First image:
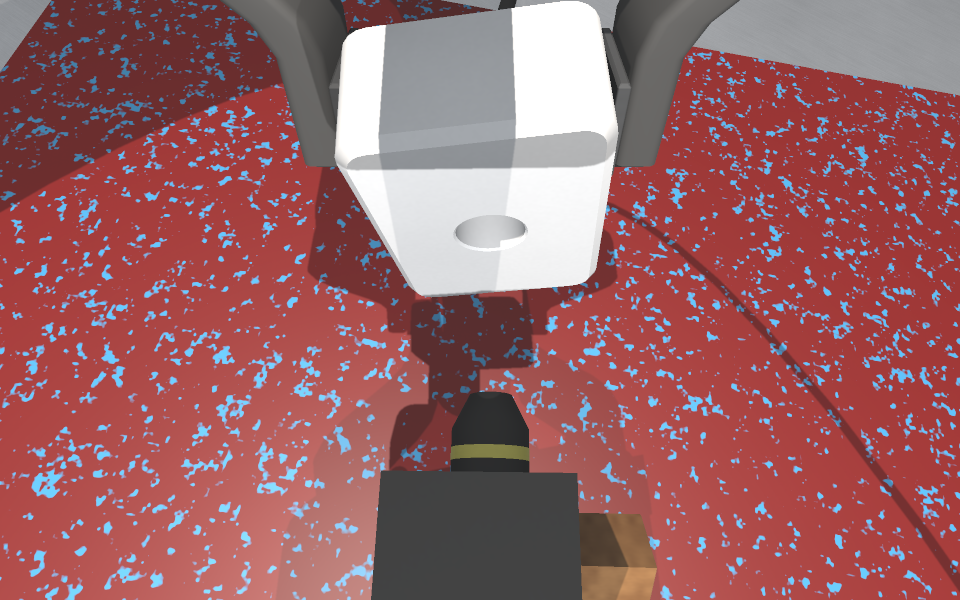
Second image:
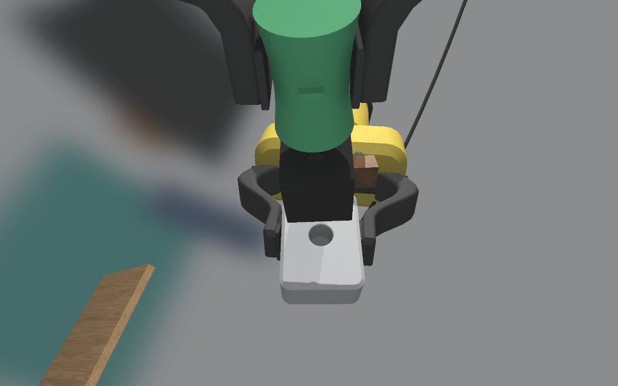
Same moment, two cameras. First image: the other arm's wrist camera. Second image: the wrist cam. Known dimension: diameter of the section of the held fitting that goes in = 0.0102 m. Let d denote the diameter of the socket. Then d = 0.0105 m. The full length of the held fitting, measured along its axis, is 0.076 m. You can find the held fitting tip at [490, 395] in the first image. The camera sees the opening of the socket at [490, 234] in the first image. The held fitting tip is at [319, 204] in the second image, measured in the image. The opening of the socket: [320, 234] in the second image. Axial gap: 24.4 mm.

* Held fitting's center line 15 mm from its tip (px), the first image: [489, 513]
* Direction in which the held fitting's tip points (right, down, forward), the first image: [0.02, -0.94, 0.35]
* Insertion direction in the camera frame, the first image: [-0.04, -0.92, 0.38]
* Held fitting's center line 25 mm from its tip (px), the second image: [316, 163]
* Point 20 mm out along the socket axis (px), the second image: [322, 209]
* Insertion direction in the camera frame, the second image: [-0.01, 0.58, 0.81]
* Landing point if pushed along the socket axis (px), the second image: [318, 236]
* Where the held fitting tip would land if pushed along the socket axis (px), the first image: [482, 237]
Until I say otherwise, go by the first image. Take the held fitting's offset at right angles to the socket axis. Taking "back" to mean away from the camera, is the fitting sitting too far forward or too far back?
too far back
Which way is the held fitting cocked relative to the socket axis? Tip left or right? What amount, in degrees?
4° right
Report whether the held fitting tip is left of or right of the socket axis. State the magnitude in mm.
1 mm left
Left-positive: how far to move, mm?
-1 mm
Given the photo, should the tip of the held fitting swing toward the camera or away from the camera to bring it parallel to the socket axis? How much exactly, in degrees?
2° away
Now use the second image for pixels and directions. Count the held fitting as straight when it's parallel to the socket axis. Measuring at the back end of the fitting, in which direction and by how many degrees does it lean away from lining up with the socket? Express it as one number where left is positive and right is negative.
+4°
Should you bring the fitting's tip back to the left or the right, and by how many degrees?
The left, 4°
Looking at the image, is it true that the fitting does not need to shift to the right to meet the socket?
No
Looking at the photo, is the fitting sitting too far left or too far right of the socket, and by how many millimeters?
Too far left, 1 mm
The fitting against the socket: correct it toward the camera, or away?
away
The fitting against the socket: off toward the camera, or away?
toward the camera
